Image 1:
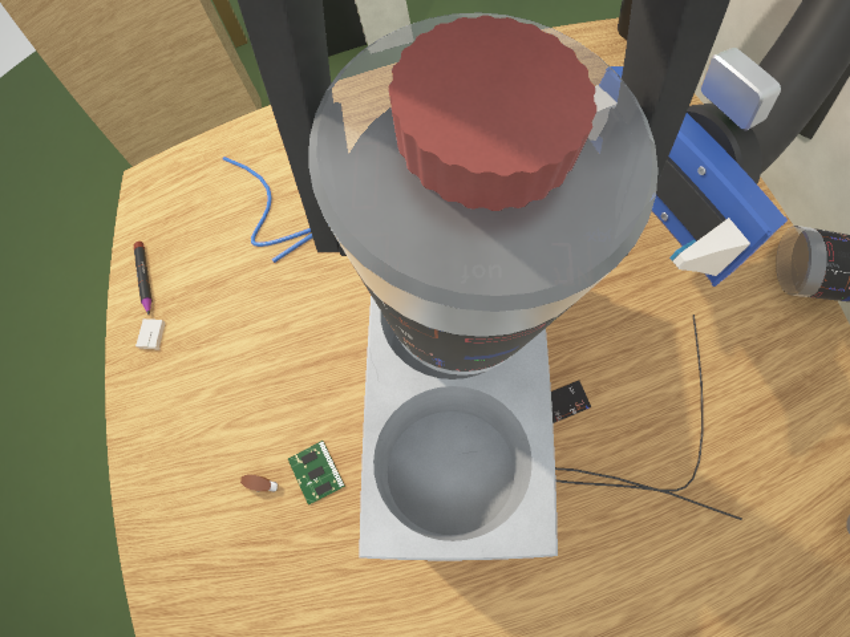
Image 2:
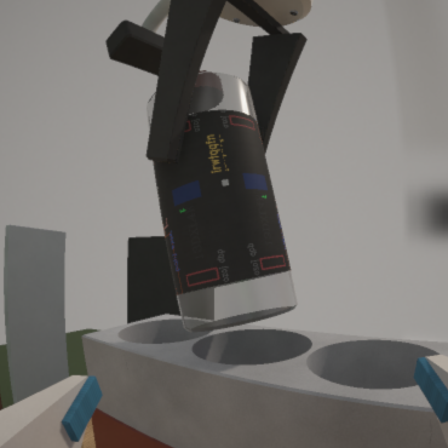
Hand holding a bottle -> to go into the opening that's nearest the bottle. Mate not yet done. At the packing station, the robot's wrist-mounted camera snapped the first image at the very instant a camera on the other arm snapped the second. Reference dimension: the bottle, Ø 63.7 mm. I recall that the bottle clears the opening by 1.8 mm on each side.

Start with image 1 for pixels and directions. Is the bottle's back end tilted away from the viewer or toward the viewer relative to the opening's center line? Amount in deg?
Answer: 12.1° toward

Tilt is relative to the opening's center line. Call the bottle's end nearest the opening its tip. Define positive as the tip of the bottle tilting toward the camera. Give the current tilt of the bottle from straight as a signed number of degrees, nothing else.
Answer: -12.1

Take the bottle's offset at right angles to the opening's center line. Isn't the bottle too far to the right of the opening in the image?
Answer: Yes

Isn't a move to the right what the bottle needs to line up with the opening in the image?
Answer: No

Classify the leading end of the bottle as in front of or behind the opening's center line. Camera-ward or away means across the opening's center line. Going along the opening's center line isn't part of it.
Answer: in front
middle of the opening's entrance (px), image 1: (452, 309)
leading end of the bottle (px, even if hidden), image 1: (461, 302)
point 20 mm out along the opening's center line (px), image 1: (452, 290)
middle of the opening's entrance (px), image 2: (251, 344)
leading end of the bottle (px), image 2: (241, 318)
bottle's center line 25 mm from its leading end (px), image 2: (231, 273)
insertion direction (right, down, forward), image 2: [0.03, 0.99, 0.11]
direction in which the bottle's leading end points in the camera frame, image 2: [0.21, 0.98, 0.00]
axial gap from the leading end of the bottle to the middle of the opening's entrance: 15.2 mm
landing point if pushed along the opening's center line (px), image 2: (243, 345)
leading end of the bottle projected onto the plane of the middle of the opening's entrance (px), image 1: (460, 316)

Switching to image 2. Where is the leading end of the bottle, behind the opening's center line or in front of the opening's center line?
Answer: in front
